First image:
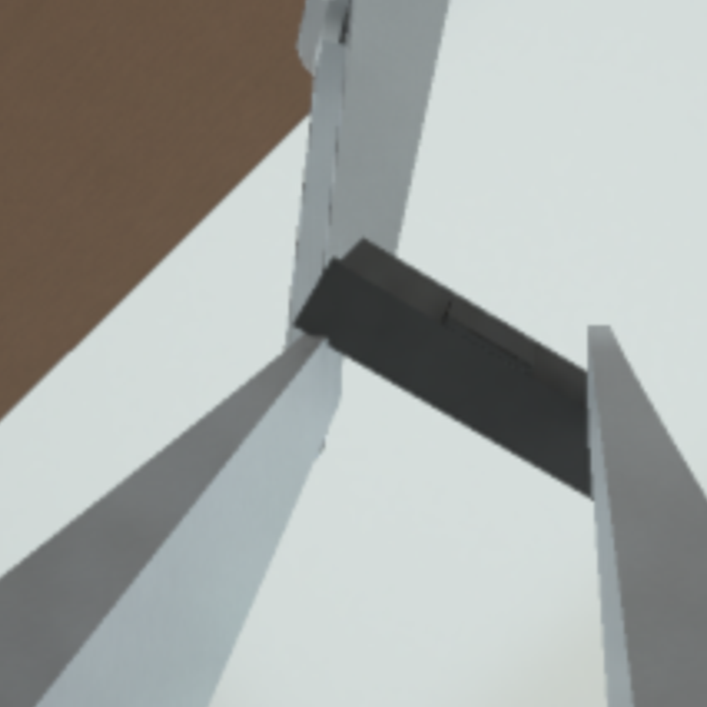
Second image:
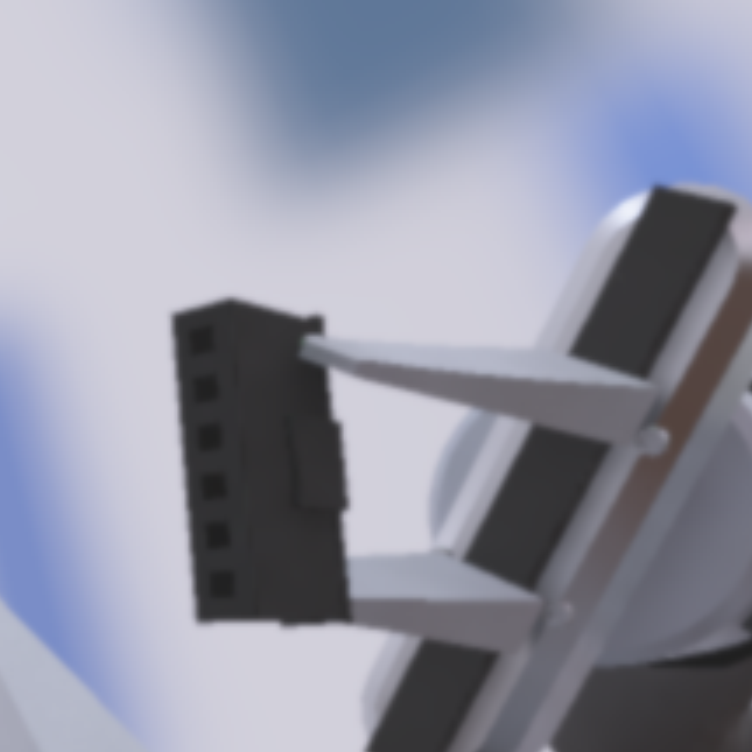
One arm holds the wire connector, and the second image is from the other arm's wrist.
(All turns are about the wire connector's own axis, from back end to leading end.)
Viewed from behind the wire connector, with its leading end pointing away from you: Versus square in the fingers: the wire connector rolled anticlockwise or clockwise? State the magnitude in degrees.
Clockwise, 32 deg

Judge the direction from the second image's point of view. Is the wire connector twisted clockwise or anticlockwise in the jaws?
Anticlockwise

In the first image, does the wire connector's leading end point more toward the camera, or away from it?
Away

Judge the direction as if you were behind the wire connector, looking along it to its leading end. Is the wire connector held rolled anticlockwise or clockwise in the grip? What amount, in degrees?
Clockwise, 32 deg
